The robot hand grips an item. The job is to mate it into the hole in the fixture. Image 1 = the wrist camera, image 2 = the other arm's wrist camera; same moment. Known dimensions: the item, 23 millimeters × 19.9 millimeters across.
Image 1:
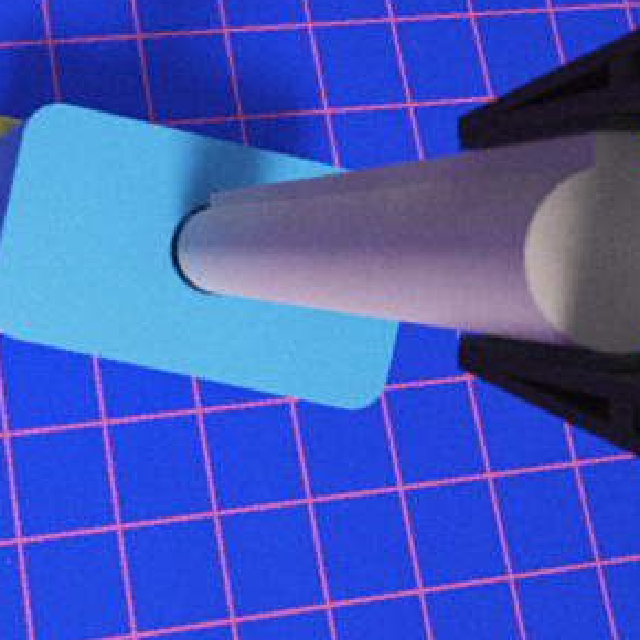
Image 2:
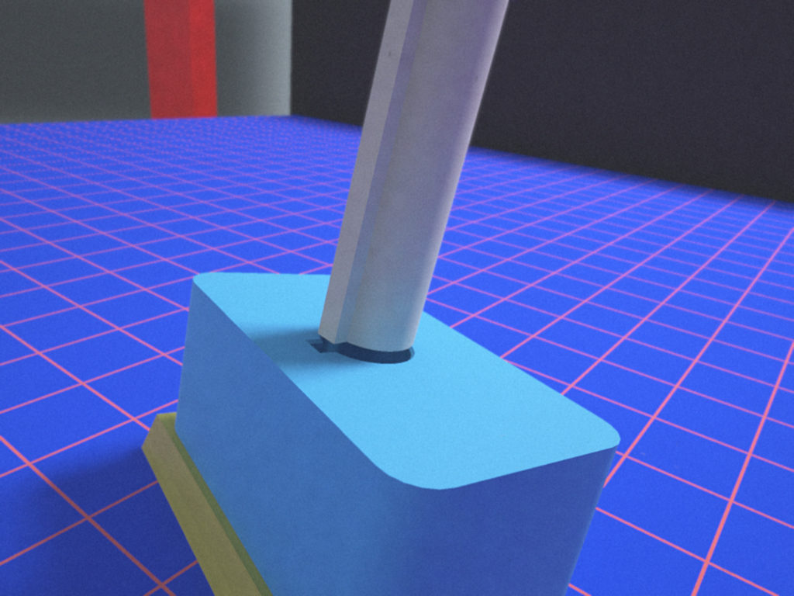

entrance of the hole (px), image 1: (213, 249)
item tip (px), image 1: (220, 249)
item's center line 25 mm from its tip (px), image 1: (282, 251)
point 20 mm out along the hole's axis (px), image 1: (264, 251)
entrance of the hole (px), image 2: (367, 343)
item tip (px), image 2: (370, 330)
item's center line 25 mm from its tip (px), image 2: (397, 221)
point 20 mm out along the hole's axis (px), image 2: (385, 256)
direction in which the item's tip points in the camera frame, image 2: [-0.24, 0.92, 0.32]
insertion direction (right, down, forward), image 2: [-0.21, 0.94, 0.28]
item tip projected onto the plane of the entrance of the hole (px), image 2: (367, 343)
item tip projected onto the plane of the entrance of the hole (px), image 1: (213, 249)
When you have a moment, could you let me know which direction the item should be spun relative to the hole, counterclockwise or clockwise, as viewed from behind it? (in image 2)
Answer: Clockwise
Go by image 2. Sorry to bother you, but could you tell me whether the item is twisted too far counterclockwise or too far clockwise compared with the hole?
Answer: Counterclockwise
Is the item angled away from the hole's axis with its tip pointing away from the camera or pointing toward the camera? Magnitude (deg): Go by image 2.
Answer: 2.5 deg away
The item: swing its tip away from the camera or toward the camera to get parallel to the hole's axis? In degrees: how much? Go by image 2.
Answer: 2.5 deg toward
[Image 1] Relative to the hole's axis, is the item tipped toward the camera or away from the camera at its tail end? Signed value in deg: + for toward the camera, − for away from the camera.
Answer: 3.1
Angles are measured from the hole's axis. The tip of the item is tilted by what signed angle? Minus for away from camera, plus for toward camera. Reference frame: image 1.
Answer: -3.1°
